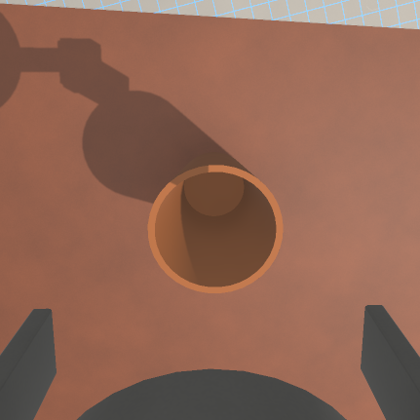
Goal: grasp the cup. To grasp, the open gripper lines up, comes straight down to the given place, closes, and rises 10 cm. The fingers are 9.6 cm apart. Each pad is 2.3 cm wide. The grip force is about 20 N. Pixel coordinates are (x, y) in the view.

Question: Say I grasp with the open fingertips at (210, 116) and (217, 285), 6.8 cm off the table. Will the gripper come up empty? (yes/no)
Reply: no
